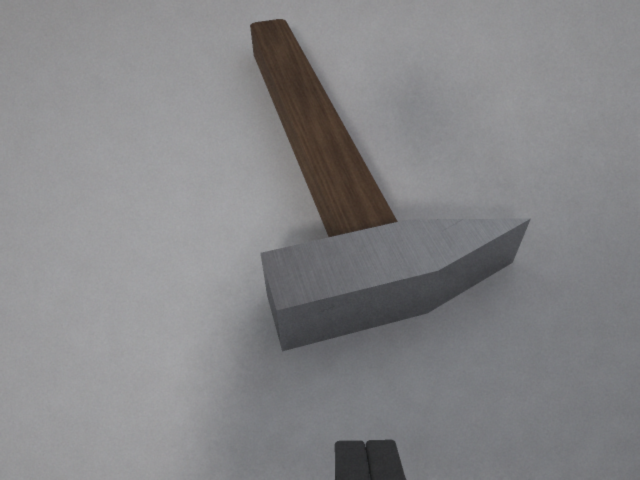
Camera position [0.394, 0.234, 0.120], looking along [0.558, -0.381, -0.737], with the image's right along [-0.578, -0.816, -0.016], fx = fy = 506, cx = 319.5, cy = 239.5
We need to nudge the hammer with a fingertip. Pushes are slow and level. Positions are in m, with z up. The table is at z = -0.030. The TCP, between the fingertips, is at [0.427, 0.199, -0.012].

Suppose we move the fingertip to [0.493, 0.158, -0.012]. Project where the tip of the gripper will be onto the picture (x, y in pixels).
[337, 232]

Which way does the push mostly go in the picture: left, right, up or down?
up

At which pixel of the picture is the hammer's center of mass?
[366, 252]

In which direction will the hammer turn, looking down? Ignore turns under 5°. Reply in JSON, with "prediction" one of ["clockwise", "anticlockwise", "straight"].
{"prediction": "clockwise"}

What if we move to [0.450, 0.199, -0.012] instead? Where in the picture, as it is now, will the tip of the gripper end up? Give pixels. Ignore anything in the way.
[312, 387]
